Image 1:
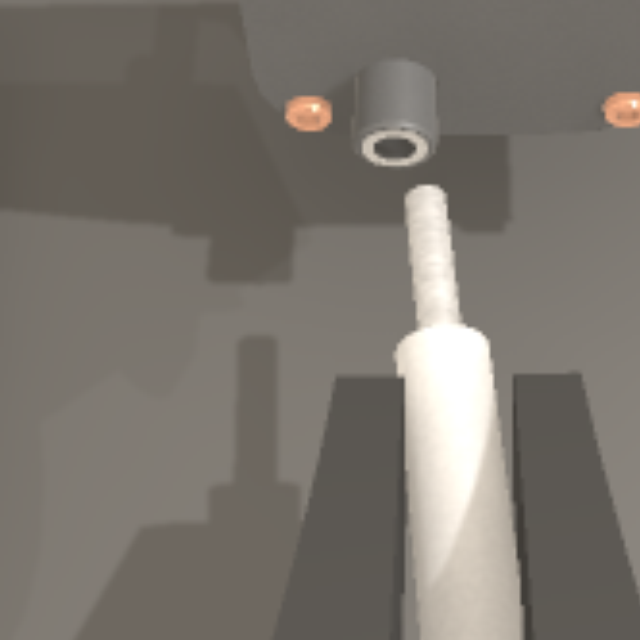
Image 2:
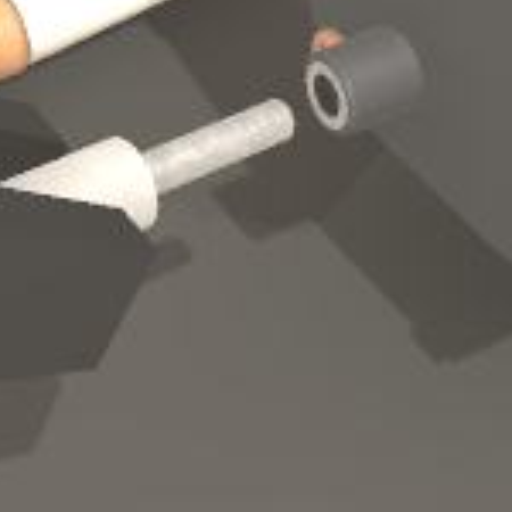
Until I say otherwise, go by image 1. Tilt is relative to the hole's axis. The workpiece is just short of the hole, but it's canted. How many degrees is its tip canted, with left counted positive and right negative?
+5°
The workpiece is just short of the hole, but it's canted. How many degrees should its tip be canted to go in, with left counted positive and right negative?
-5°
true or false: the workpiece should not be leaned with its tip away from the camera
true
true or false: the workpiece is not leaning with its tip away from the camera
false
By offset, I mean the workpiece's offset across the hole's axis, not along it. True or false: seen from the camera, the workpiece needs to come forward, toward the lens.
False
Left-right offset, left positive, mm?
-3 mm
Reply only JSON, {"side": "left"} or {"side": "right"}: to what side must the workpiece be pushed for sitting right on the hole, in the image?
{"side": "left"}
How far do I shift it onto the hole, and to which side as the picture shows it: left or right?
3 mm to the left
